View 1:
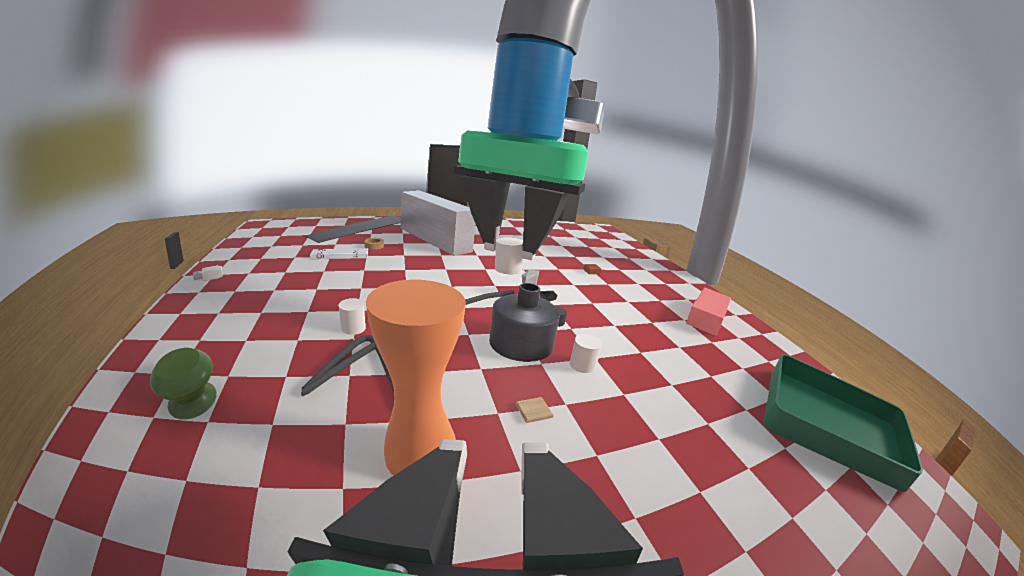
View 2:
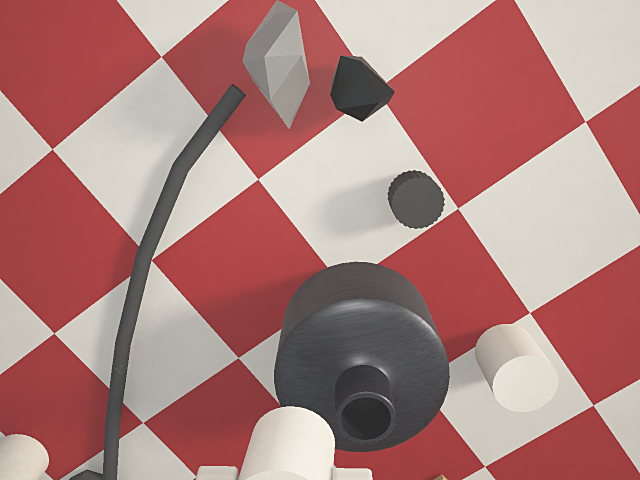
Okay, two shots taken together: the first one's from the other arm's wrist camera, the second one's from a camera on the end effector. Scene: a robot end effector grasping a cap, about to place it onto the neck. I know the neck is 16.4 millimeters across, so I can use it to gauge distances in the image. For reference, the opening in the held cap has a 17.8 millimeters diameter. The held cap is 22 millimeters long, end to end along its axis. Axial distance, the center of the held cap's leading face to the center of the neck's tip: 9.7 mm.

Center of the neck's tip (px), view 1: (529, 287)
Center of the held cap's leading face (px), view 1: (508, 269)
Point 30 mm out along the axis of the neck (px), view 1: (535, 249)
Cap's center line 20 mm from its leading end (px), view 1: (509, 244)
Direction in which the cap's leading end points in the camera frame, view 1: [-0.07, 0.91, 0.40]
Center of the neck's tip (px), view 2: (365, 418)
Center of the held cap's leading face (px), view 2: (293, 441)
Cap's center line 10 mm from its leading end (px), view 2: (288, 469)
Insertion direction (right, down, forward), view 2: [0.01, -0.31, 0.95]
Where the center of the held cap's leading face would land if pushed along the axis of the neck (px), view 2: (295, 417)
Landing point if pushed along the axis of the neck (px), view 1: (507, 281)
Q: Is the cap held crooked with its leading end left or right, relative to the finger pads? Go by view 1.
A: Right
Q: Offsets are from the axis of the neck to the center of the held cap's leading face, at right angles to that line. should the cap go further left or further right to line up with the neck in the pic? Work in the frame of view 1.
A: further right
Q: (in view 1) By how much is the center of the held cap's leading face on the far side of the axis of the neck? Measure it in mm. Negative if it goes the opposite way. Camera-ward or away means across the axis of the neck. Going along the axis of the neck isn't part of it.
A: 5.4
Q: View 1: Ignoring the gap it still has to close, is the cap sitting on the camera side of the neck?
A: No
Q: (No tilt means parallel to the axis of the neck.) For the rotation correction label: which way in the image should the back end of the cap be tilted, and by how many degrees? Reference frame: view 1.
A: Right, 3°
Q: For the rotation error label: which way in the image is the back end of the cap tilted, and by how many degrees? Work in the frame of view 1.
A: Left, 3°
